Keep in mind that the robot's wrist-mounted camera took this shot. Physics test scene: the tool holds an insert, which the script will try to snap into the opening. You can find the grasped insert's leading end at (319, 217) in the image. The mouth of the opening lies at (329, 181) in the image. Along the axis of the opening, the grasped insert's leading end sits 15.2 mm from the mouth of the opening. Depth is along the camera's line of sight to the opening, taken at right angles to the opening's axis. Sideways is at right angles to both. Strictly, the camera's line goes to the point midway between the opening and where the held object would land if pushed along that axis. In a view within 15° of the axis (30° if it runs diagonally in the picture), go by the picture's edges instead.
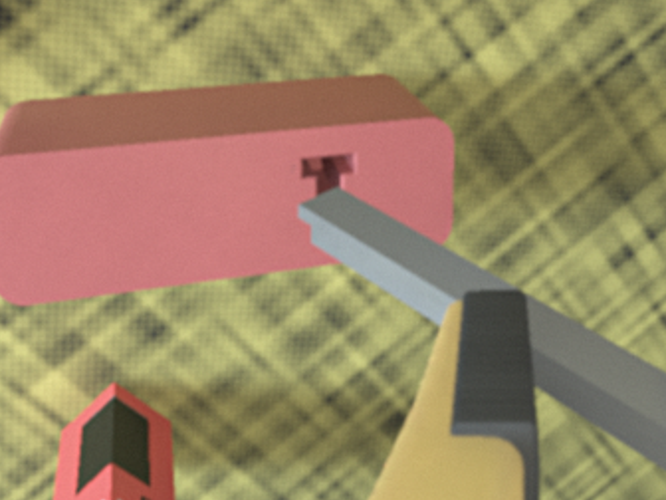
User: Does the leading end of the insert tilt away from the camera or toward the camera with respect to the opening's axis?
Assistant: toward
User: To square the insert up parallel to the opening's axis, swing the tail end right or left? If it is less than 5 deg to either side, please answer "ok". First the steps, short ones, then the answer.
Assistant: Leading end at (319, 217)
50 mm back along its center line: (576, 375)
If it were straight, that would be at (407, 396)
The difference has a component of 167.5 px right
At about 8.48 px/mm, that's 167.5 / 8.48 = 19.8 mm
Its tail end leans asin(19.8 / 50) = 23° that way, so its leading end points left
=> left
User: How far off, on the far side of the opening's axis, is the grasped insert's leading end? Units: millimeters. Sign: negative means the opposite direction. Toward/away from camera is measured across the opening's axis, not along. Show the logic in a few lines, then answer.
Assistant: Leading end at (319, 217), opening at (329, 181)
Gap along the axis ≈ 15.2 mm
Pushed straight in, it lands at (302, 183)
Its miss has a component of 10.9 px toward the camera
Scale that way ≈ 5.16 px/mm
Offset = 10.9 / 5.16 = 2.1 mm
=> -2.1
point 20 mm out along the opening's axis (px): (355, 226)
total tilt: 30 deg
